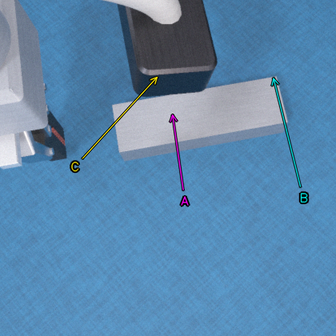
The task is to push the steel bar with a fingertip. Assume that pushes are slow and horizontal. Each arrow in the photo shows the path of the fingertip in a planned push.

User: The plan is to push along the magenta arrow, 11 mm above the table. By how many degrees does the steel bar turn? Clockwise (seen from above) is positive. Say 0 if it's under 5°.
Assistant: 31
